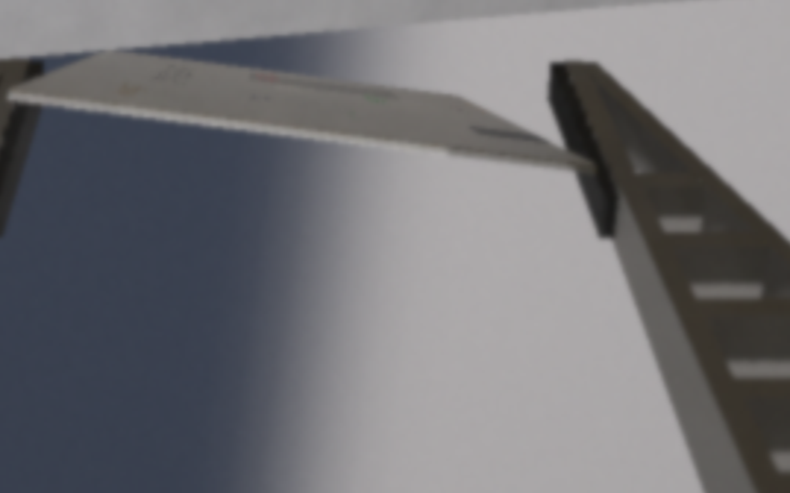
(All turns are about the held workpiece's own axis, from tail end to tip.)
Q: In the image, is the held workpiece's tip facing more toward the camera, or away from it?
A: Away
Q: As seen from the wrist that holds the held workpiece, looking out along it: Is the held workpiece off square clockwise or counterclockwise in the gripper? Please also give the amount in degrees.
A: Clockwise, 7°
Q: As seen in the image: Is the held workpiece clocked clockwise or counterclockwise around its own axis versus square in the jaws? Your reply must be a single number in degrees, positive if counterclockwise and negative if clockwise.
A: -7
